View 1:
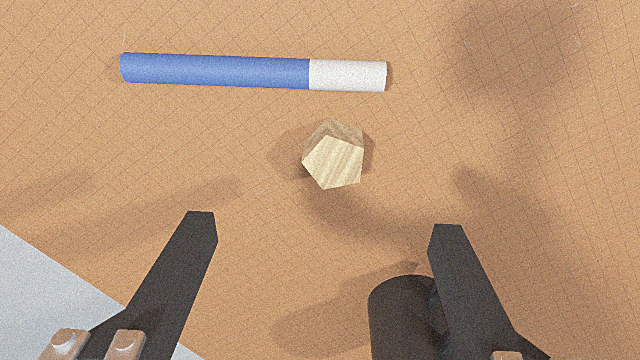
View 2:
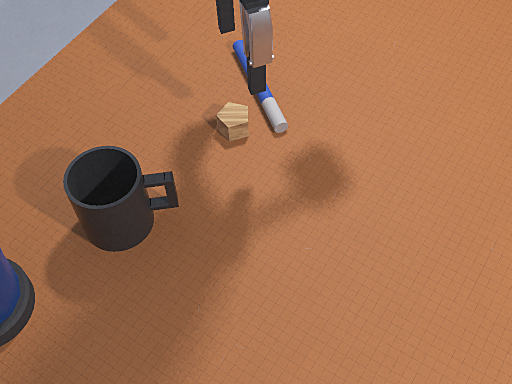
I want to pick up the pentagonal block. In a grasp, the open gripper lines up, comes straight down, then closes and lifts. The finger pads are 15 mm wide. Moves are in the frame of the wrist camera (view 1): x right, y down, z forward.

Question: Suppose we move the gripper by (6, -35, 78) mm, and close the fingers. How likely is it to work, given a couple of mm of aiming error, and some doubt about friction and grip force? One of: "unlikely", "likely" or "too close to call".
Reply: likely

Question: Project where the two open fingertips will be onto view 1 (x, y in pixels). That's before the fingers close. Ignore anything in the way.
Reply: (264, 151) and (399, 158)
